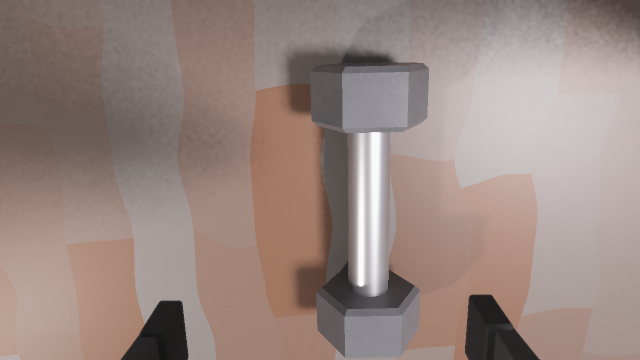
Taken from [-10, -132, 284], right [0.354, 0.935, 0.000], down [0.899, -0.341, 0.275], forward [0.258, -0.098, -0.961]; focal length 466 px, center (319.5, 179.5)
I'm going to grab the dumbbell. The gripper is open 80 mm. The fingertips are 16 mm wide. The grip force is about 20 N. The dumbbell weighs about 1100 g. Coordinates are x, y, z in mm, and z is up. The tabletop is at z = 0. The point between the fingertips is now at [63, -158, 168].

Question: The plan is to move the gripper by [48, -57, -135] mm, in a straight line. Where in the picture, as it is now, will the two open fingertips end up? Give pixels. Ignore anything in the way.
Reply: [195, 292] and [328, 290]

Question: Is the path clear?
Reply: No

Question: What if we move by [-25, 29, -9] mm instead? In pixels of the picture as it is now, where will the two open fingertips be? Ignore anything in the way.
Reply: [250, 207] and [531, 202]

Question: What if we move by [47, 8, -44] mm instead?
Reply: [284, 355] and [484, 351]

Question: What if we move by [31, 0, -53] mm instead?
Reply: [253, 316] and [448, 312]

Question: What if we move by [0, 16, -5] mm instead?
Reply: [241, 301] and [515, 296]
